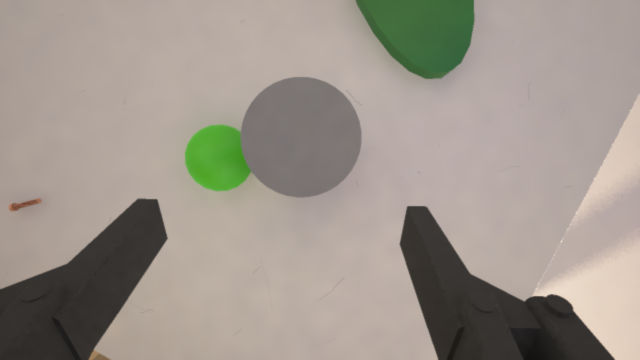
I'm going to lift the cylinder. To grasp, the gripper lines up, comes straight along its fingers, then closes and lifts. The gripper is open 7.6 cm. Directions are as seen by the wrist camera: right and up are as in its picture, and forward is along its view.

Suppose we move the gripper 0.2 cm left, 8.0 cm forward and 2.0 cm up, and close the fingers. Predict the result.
It's held firmly, and lifts cleanly.

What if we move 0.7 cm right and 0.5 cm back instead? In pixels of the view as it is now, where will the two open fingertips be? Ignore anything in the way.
[176, 221] and [428, 228]

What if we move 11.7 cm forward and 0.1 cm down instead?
[248, 200] and [358, 203]

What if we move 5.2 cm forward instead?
[216, 206] and [374, 210]
